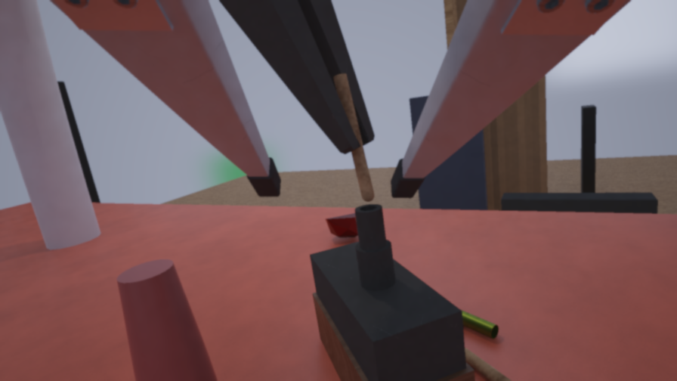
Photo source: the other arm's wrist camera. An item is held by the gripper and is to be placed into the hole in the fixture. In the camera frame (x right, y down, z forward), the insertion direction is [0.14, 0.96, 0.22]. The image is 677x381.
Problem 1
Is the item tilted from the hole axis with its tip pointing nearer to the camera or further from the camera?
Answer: Nearer

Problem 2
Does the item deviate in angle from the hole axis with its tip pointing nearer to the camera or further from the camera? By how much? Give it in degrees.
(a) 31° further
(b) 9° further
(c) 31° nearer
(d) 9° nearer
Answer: d

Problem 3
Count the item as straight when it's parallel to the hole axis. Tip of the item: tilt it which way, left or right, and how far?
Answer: 6° to the left

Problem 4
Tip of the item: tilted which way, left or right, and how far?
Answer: 6° to the right

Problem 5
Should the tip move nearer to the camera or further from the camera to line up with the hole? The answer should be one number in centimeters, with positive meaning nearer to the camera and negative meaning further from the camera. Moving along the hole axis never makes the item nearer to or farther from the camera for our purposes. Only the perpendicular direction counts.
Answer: +0.93

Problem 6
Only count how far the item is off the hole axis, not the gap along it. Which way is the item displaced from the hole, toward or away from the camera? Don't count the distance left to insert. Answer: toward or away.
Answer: away

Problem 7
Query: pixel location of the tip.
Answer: (369, 201)

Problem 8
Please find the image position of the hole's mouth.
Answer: (368, 208)

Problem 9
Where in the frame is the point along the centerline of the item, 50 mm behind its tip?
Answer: (343, 92)

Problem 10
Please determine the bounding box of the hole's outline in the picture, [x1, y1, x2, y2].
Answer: [359, 205, 376, 210]

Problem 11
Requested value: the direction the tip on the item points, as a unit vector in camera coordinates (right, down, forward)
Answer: [0.23, 0.97, 0.06]

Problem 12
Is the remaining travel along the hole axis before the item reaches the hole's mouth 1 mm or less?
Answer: Yes

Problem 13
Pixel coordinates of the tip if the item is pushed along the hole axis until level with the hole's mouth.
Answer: (369, 202)
